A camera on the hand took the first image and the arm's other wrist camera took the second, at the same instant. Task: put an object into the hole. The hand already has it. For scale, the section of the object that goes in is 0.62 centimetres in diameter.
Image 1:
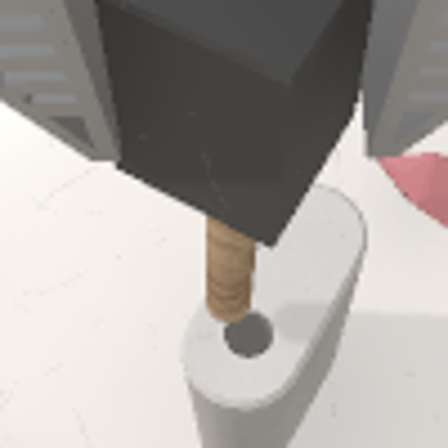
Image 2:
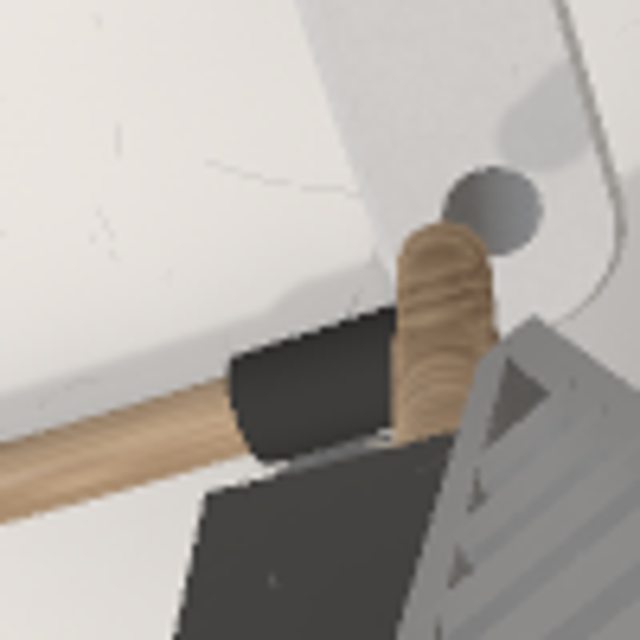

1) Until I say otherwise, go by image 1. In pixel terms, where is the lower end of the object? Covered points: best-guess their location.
(228, 304)
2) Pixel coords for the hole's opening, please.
(249, 333)
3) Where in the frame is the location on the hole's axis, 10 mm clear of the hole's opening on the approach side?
(249, 311)
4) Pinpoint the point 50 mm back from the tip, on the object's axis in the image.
(239, 90)
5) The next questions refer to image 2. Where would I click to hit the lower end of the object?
(443, 259)
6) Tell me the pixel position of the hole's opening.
(492, 212)
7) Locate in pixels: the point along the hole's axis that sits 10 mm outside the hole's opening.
(503, 280)
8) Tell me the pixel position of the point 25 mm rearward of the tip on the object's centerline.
(450, 438)
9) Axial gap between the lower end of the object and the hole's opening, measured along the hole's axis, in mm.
6 mm
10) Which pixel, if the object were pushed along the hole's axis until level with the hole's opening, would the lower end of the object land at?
(439, 219)
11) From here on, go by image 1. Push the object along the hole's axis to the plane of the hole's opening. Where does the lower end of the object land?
(228, 318)
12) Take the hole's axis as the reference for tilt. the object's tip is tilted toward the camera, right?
yes
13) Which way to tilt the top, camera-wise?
Toward the camera.
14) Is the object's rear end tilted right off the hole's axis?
yes
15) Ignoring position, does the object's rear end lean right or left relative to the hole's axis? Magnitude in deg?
right, 2 degrees
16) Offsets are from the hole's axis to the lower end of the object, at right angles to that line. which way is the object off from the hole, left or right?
left
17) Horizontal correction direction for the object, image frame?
right
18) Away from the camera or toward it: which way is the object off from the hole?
away
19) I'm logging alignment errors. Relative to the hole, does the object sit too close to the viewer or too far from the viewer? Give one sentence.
It sits too far from the viewer.
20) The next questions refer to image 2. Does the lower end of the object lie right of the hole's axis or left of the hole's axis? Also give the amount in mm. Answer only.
left, 4 mm
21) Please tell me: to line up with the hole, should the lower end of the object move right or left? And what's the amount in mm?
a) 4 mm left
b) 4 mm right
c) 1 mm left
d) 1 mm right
b
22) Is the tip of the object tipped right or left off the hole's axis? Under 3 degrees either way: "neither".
neither
